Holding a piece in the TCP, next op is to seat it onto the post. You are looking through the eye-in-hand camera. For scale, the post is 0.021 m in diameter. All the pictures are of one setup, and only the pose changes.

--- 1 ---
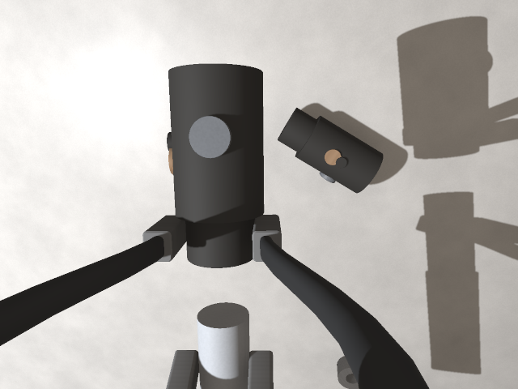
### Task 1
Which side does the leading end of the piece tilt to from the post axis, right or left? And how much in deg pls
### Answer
0°

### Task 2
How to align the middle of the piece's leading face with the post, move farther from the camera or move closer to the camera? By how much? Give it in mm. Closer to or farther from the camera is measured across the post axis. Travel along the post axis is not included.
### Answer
0 mm

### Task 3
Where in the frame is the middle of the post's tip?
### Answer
(223, 314)

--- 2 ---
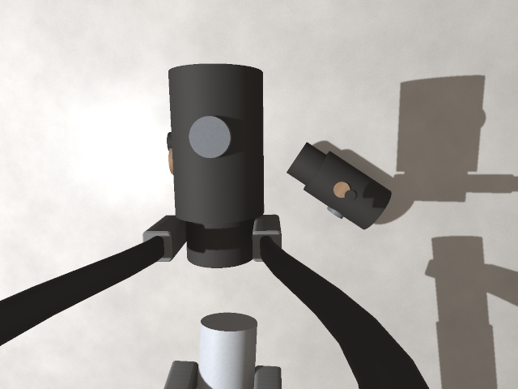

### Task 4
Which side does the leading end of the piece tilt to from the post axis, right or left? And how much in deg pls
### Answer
4° right

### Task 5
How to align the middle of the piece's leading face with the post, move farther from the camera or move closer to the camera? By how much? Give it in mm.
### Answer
7 mm closer

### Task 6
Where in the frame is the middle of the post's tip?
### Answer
(229, 321)

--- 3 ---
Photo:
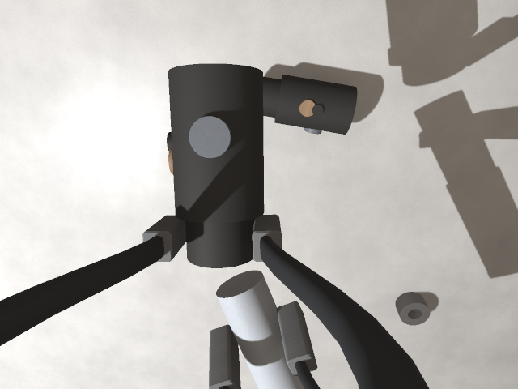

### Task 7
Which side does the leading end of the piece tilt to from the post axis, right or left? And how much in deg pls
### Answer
21° left

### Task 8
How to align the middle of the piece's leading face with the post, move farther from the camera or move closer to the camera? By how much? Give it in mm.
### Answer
5 mm farther

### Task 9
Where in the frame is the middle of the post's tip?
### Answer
(239, 283)

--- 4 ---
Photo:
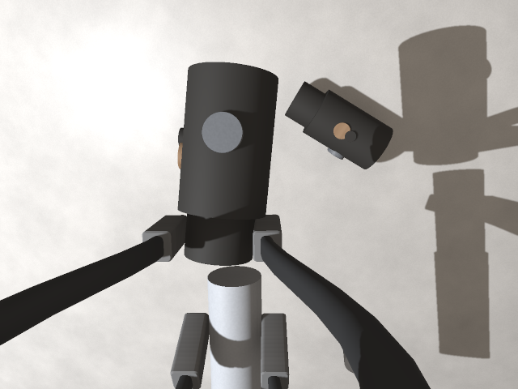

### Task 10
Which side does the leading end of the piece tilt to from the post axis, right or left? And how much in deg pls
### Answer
6° left

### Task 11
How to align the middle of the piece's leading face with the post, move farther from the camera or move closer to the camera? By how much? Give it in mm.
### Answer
2 mm closer

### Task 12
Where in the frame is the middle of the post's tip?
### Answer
(234, 275)

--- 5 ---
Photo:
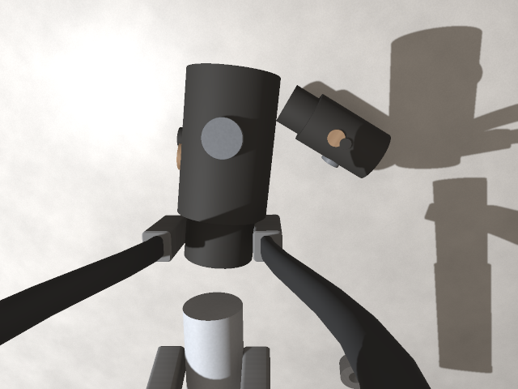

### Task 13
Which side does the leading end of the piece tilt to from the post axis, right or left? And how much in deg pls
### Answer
6° left

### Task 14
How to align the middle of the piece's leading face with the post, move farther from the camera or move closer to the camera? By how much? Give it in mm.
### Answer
17 mm closer

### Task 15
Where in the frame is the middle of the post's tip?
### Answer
(212, 305)

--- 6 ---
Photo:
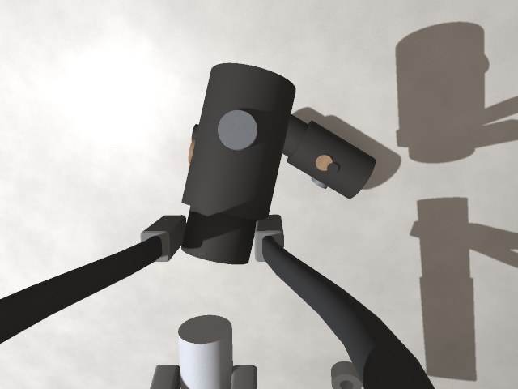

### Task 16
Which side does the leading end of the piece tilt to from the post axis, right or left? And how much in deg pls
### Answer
14° left

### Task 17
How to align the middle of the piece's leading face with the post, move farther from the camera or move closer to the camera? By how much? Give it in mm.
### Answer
2 mm closer

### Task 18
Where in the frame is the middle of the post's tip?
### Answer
(205, 328)

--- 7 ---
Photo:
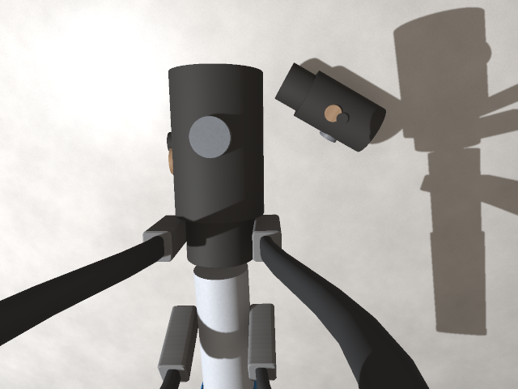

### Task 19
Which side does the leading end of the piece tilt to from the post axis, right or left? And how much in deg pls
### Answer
2° left

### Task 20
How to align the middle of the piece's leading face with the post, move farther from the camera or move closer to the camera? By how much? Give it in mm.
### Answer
3 mm closer

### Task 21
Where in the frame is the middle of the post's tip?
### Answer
(221, 267)
